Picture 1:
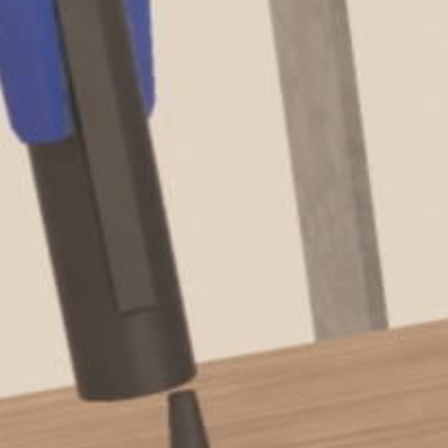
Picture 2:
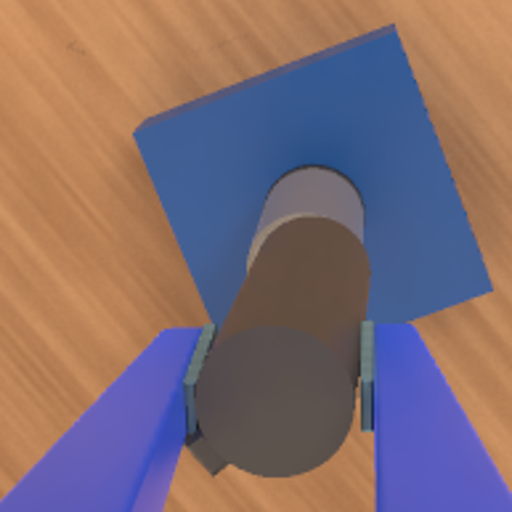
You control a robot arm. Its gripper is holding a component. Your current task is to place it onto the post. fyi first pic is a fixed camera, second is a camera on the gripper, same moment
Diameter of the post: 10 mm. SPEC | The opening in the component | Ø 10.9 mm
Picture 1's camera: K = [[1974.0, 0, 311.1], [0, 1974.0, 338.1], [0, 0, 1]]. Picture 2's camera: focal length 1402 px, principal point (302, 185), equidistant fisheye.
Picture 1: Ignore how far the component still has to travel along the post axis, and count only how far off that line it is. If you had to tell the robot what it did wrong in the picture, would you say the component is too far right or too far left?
I'd say it's too far left.

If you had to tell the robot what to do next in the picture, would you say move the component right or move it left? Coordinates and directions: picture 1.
I'd say move it right.

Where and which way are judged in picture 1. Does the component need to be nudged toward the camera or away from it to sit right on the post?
Toward it

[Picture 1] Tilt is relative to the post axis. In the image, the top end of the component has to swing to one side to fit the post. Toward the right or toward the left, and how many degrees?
Toward the right, 3°

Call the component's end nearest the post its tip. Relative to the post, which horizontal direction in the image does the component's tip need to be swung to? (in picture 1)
Left
